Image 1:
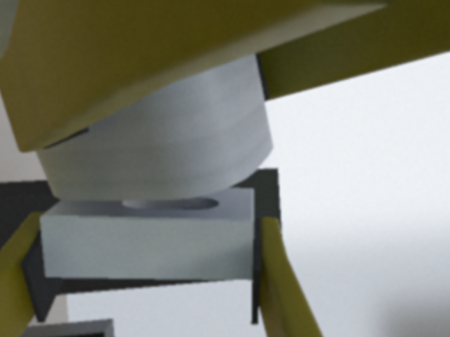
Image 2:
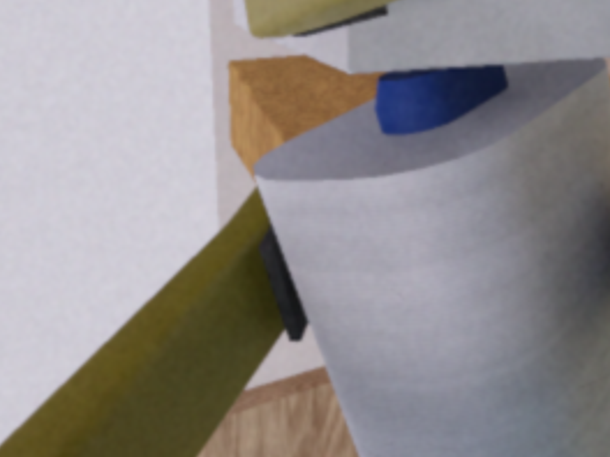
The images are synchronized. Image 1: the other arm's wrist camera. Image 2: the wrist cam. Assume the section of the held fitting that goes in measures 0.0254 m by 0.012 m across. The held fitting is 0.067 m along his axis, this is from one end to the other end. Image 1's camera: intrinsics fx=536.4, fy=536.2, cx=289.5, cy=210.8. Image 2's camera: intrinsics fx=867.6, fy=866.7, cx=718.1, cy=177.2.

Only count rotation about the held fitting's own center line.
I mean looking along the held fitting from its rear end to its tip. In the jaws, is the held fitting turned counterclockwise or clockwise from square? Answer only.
counterclockwise
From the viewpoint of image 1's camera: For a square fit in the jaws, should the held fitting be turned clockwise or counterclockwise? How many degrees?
22° clockwise
